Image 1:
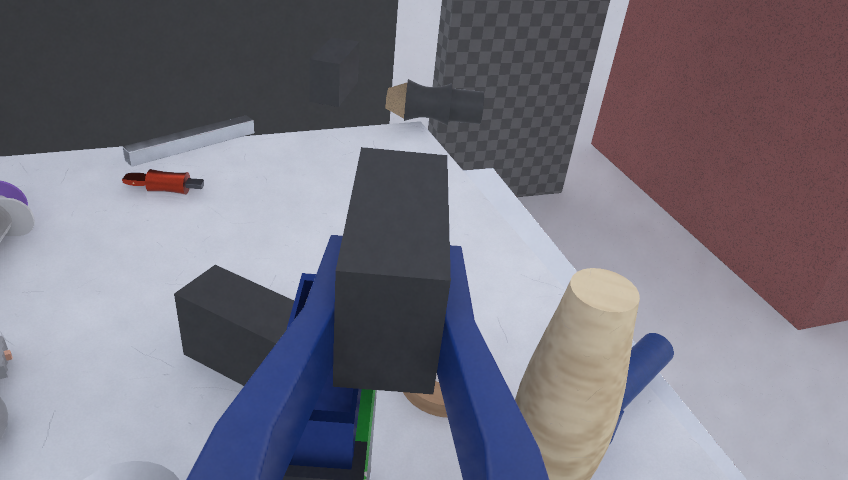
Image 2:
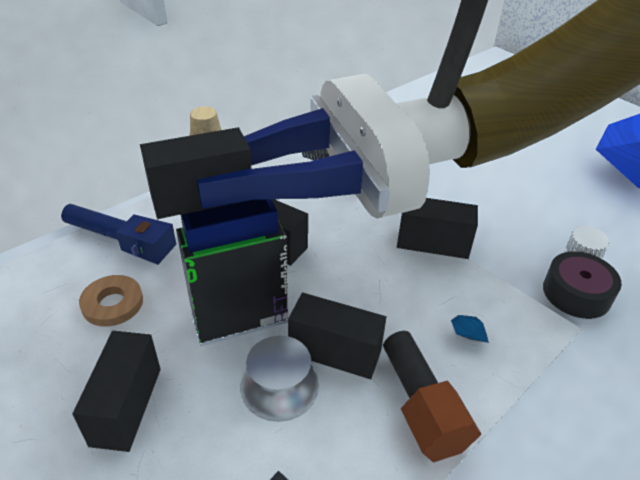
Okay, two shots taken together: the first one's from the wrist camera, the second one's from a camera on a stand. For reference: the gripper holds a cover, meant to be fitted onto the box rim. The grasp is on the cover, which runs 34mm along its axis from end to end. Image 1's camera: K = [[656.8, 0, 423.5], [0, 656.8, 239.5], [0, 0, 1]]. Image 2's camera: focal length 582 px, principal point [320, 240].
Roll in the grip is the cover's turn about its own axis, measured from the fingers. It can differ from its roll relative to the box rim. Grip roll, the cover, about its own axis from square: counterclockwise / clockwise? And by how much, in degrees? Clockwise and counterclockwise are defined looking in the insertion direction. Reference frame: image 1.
0 deg
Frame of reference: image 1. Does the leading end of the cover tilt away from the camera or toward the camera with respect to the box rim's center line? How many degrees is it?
0 deg
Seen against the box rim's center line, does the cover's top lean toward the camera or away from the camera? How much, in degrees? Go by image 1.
0 deg
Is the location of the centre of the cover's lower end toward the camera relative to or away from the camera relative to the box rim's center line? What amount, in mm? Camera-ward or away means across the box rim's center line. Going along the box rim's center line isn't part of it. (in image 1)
Away, 10 mm
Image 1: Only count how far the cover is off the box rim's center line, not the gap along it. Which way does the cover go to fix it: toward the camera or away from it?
Toward the camera, 10 mm.
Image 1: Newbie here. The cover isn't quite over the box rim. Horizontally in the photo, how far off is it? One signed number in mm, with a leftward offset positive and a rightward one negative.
-16 mm
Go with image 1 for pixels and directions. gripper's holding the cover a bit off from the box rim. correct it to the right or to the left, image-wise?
to the left
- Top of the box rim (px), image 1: [324, 338]
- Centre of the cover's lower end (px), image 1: [390, 313]
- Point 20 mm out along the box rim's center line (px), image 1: [325, 276]
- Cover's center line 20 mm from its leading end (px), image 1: [395, 252]
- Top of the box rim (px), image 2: [228, 209]
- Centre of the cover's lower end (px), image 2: [202, 197]
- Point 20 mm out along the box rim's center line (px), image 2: [225, 180]
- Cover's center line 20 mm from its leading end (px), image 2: [197, 168]
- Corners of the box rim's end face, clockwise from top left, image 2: [179, 208], [267, 190], [277, 211], [186, 231]
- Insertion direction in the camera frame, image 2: [-0.02, 0.74, 0.67]
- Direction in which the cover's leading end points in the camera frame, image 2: [-0.02, 0.74, 0.67]
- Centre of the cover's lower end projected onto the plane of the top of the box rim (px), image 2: [202, 197]
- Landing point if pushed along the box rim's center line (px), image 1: [390, 313]
